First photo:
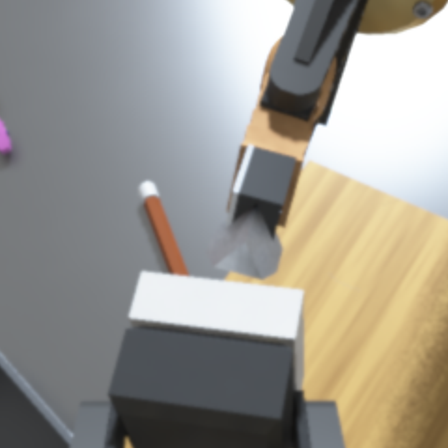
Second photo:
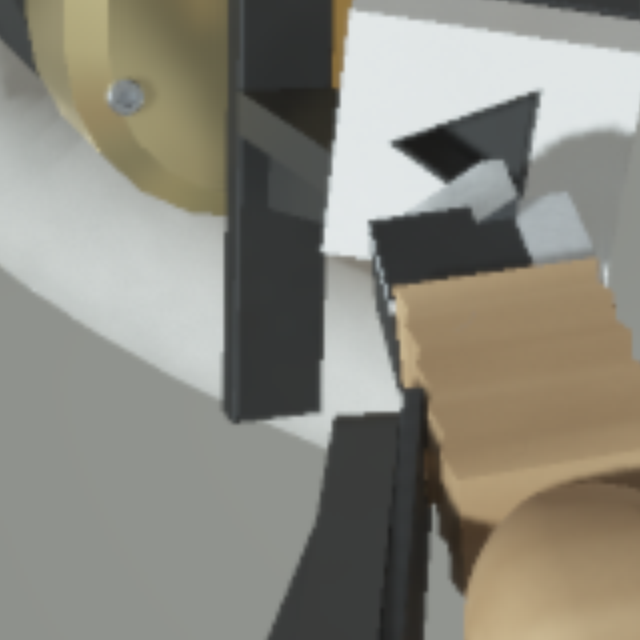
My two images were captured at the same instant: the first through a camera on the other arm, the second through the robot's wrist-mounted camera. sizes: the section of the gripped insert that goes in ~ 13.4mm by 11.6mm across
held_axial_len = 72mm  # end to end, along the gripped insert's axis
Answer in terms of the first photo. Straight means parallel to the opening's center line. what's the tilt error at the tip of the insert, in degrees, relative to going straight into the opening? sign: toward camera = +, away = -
+12°
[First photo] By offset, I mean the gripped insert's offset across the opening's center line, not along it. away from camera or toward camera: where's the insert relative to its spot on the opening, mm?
toward camera, 2 mm
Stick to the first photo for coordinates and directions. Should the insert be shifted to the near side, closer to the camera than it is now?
No
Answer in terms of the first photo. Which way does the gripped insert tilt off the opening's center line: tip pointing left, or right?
left
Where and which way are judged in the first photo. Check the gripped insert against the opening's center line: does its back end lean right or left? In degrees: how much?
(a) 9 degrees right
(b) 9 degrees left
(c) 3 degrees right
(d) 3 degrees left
c
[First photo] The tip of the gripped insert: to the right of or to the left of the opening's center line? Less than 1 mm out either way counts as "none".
none
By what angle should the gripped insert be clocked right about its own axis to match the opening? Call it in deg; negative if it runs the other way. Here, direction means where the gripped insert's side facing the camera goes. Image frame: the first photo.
-11
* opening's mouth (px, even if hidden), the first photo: (228, 326)
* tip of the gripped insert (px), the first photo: (240, 263)
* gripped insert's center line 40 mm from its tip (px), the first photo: (281, 130)
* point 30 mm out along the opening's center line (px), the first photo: (258, 188)
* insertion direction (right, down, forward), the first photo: [-0.19, 0.86, -0.46]
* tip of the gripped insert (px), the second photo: (456, 208)
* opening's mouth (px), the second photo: (482, 156)
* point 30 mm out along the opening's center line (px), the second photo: (470, 309)
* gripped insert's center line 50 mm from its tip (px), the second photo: (578, 553)
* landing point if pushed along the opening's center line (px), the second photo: (461, 153)
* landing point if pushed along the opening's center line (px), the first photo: (227, 320)
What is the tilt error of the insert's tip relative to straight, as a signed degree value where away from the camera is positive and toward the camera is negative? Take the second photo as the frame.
-2°
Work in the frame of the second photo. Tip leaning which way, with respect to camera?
Toward the camera.
